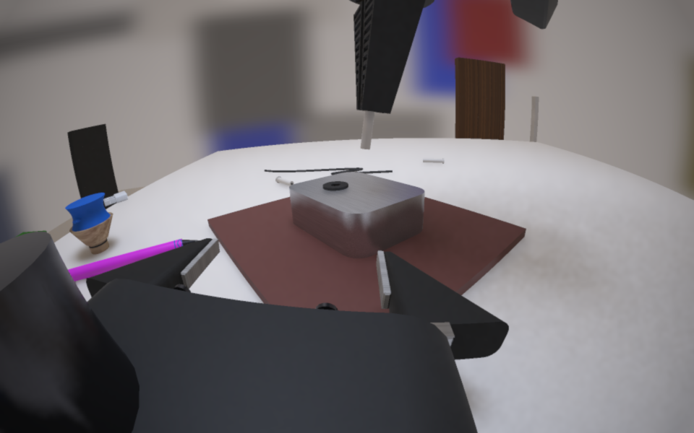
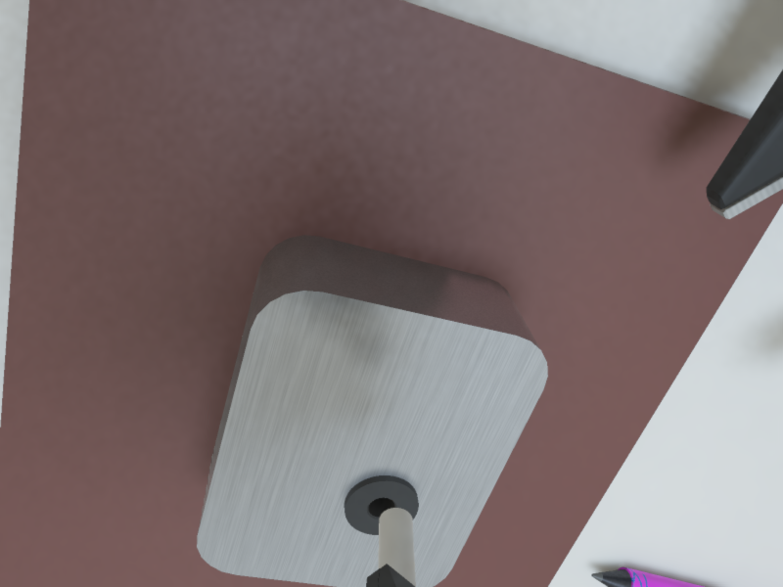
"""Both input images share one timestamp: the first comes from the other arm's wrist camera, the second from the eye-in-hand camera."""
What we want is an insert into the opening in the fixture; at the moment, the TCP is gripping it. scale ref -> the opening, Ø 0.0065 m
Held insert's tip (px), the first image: [365, 148]
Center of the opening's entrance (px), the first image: [335, 184]
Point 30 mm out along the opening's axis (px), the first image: [333, 142]
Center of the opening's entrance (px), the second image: [381, 508]
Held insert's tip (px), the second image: [395, 521]
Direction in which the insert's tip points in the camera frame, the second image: [0.00, -0.37, 0.93]
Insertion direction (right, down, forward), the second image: [-0.11, -0.47, 0.88]
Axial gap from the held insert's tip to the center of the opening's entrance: 26.7 mm
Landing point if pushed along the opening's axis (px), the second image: [381, 427]
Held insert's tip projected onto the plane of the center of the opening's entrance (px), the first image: [366, 189]

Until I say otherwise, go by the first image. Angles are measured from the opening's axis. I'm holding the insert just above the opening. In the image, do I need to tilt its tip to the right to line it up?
Yes

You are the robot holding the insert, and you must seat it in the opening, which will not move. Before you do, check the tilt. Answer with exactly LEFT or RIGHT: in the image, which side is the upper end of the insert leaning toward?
RIGHT

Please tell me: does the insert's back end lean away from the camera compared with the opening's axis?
Yes

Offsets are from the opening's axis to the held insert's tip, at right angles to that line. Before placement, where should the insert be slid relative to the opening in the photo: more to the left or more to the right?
It should be slid more to the left.

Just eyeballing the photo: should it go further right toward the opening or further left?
It should go further left.

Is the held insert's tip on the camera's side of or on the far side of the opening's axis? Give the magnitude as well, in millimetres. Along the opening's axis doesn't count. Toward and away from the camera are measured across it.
Camera's side, 14.3 mm

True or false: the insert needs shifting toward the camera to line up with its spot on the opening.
False
